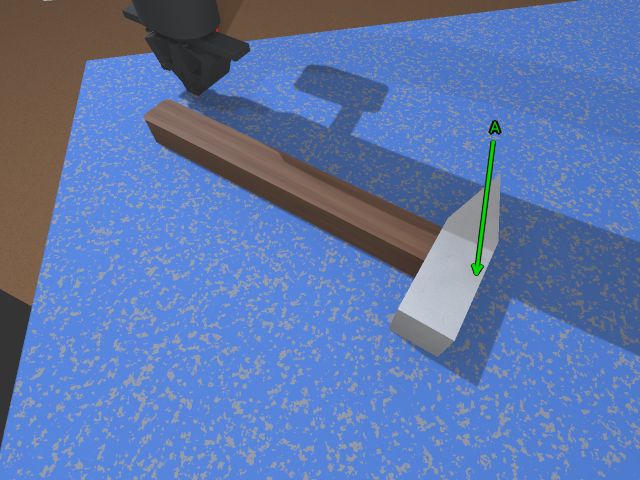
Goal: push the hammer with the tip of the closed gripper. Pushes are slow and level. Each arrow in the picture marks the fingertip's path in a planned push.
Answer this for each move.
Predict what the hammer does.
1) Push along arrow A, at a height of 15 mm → It slides, and turns clockwise by about 35° (seen from above).
